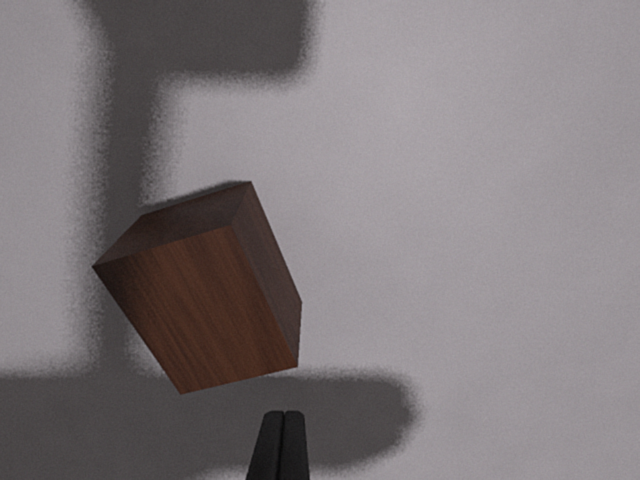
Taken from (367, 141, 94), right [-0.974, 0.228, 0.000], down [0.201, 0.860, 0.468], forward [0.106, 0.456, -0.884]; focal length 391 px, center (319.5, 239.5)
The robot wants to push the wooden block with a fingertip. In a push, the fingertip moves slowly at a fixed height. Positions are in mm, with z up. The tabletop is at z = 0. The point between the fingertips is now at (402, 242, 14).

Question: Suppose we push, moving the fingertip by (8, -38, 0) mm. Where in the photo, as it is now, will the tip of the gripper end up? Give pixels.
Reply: (218, 331)

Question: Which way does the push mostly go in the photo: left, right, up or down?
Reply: up

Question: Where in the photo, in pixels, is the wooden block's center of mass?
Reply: (216, 287)

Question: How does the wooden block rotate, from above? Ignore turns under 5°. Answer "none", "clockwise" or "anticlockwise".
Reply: clockwise
